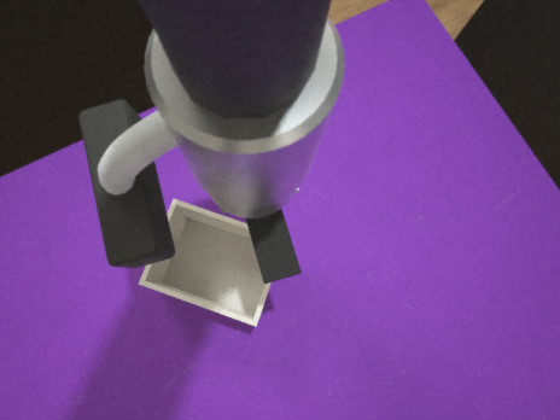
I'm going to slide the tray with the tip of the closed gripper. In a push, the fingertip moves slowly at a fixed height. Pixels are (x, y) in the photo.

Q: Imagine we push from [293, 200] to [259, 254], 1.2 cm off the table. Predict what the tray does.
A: It slides, and turns clockwise by about 25° (seen from above).
